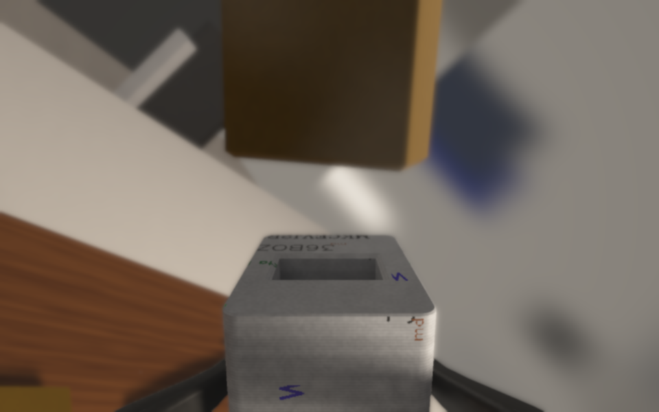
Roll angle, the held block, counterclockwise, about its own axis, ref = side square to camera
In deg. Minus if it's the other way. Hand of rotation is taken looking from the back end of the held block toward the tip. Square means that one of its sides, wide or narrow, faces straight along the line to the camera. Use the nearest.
-24
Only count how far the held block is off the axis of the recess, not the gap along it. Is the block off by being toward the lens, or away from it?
Toward the lens, 34.1 mm.
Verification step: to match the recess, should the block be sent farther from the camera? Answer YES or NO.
YES
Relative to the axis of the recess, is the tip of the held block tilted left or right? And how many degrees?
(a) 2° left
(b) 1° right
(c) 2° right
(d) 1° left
a
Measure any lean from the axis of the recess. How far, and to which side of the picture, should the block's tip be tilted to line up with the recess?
2° to the right
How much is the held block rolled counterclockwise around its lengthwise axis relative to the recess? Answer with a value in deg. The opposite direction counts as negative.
-24
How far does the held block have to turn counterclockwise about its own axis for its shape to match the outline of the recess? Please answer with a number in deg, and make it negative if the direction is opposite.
24
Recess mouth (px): (327, 265)
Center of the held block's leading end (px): (329, 160)
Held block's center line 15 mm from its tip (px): (333, 38)
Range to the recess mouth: 9.0 cm
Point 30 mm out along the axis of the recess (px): (327, 136)
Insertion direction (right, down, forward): [0.00, 0.98, 0.21]
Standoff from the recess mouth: 28.0 mm
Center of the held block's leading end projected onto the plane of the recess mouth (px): (329, 350)
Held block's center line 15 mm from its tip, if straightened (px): (329, 38)
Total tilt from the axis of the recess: 2°
